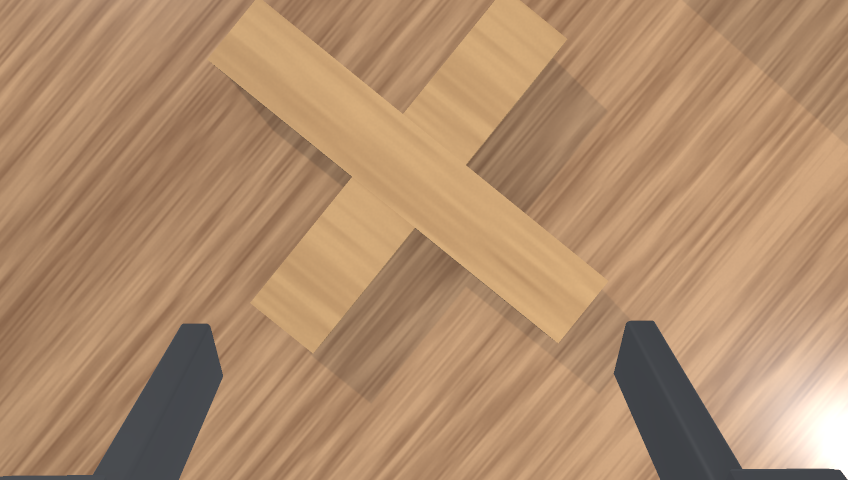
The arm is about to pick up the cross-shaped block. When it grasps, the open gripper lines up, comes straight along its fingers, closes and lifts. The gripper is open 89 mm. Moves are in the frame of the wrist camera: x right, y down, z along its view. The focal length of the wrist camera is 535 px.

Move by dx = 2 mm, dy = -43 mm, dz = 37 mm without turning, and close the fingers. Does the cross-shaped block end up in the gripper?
Yes.

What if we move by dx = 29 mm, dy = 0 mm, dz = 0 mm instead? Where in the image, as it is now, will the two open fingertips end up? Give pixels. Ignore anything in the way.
[346, 350] and [746, 347]

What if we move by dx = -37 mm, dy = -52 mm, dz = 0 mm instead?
[50, 117] and [452, 116]

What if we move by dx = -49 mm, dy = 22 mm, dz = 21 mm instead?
[61, 417] and [404, 414]
